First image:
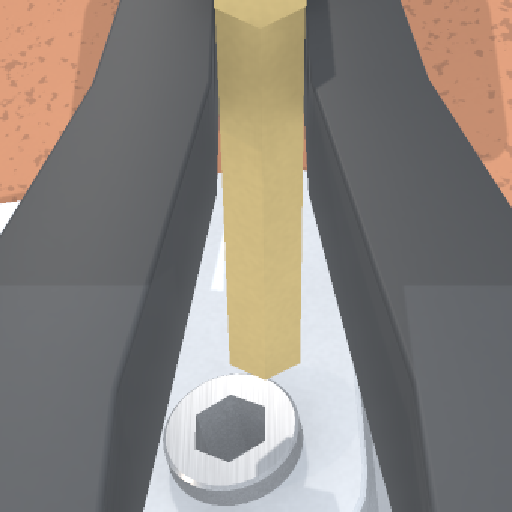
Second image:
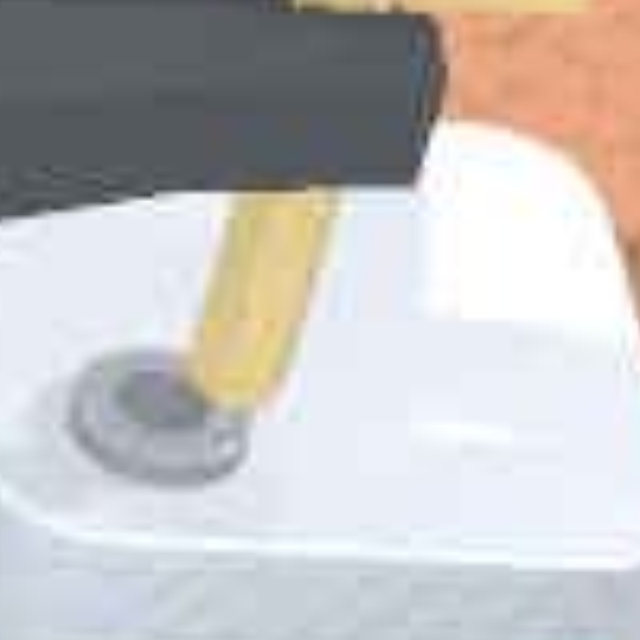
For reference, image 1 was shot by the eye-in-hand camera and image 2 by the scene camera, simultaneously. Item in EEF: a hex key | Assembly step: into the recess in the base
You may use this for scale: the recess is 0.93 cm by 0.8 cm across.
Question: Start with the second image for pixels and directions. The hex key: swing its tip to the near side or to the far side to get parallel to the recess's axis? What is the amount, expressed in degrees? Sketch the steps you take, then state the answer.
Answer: Tip at [234, 377]
20 mm back along its center line: [281, 219]
If it were straight, that would be at [279, 193]
The difference has a component of 22.5 px to the near side
At about 7.09 px/mm, that's 22.5 / 7.09 = 3.2 mm
Its rear end leans asin(3.2 / 20) = 9° that way, so its tip points to the far side
Final answer: near side, 9°

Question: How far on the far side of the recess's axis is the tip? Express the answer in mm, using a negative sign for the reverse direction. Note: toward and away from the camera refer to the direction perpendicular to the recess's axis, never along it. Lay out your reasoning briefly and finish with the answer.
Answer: The second image: tip at [234, 377], recess at [163, 402]
The first image: tip at [264, 350], recess at [230, 427]
Let g be the gap along the axis, d the offset away from the second image's camera, and s the offset to the right in the second image
s ≈ 5.4 mm
In the second image it looks 3.4 mm out along the axis: 0.79 g + 0.62 d = 3.4
In the first image it looks 6.2 mm across the axis (right is positive): -0.85 d + 0.52 s = 6.2
Solving: g = 7.4 mm, d = -4.0 mm
Final answer: -4.0

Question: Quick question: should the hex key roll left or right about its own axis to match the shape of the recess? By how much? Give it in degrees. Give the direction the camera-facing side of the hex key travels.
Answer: 0°

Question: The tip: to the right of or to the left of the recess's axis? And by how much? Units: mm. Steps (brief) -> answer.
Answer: Tip at [234, 377], recess at [163, 402]
Gap along the axis ≈ 7.5 mm
Pushed straight in, it lands at [217, 444]
Its miss has a component of 62.2 px right
Scale that way ≈ 11.59 px/mm
Offset = 62.2 / 11.59 = 5.4 mm
Final answer: right, 5.4 mm
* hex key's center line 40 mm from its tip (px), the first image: [260, 67]
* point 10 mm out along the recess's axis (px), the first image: [212, 370]
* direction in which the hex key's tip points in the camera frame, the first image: [0.00, 0.80, 0.60]
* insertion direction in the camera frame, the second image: [-0.22, 0.72, 0.65]
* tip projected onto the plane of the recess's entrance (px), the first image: [275, 393]

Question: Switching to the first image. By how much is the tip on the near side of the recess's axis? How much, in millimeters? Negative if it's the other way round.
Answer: -2.7

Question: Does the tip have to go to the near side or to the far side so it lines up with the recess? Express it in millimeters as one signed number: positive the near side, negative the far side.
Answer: 2.7
